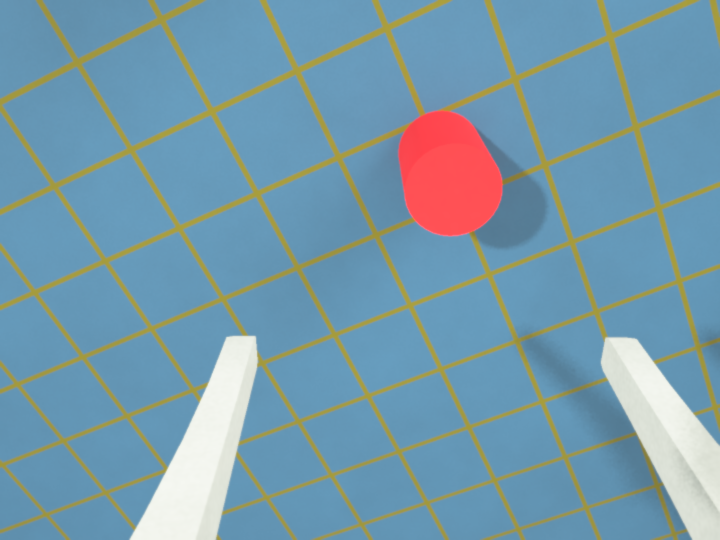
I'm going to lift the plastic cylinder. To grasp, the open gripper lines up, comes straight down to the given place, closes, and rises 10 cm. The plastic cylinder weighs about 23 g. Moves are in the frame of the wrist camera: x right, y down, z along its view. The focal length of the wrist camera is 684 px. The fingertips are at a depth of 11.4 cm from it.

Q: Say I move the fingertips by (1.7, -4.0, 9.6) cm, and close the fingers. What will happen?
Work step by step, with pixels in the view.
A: Open fingertips: (357, 181) and (546, 181)
Their height above the table: 2.8 cm
Way in: clear.
The fingers overlap it by 1.2 cm from their tips.
Width at the pads: 2.7 cm
Once gripped, the pads press on it head-on.
Weight: about 23 g
Center of mass: (445, 169), 0.1 cm horizontally from the middle of where it's gripped
The pads can hold that.
Answer: It's held firmly, and lifts cleanly.

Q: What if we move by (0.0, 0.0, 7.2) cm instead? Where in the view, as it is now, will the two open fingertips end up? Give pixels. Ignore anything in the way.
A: (296, 318) and (509, 319)

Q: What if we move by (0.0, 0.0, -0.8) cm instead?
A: (248, 354) and (622, 356)

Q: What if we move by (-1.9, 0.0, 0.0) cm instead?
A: (143, 348) and (489, 350)

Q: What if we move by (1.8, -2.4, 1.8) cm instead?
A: (360, 216) and (660, 217)

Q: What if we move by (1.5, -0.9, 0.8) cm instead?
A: (345, 291) and (668, 292)

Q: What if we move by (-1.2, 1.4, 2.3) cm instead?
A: (215, 405) and (504, 407)

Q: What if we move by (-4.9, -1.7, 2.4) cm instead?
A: (32, 252) and (319, 253)
